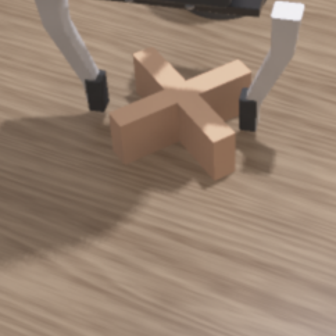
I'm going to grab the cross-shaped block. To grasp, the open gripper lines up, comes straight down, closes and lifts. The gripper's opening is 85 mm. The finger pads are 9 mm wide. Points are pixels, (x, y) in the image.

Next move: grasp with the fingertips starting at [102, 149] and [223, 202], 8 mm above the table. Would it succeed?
No.
